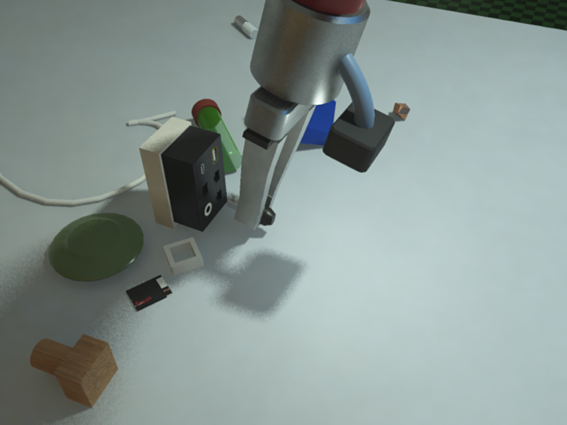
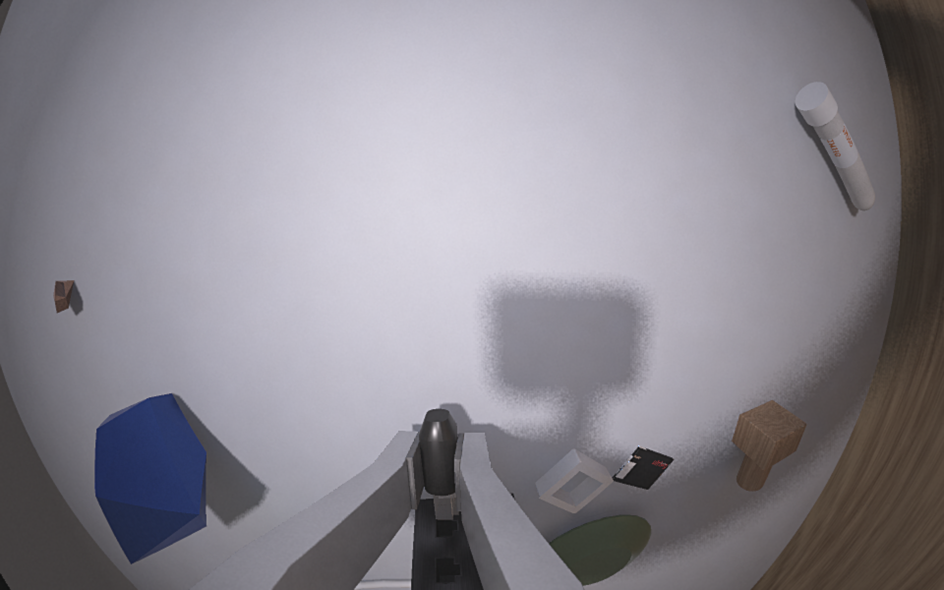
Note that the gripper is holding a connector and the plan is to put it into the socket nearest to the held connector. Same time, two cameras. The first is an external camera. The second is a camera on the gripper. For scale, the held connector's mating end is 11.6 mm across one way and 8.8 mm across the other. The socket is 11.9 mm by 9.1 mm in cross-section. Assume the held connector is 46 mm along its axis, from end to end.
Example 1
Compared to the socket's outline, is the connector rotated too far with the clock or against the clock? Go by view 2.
with
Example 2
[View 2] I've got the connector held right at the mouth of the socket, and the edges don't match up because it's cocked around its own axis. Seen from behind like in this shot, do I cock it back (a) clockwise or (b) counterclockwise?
b
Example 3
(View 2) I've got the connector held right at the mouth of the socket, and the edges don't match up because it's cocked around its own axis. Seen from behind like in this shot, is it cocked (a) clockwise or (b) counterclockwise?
a
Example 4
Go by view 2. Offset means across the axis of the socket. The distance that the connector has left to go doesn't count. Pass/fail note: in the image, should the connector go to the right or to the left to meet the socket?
To the left
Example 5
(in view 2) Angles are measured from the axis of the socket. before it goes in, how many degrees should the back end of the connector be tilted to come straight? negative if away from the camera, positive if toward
+9°
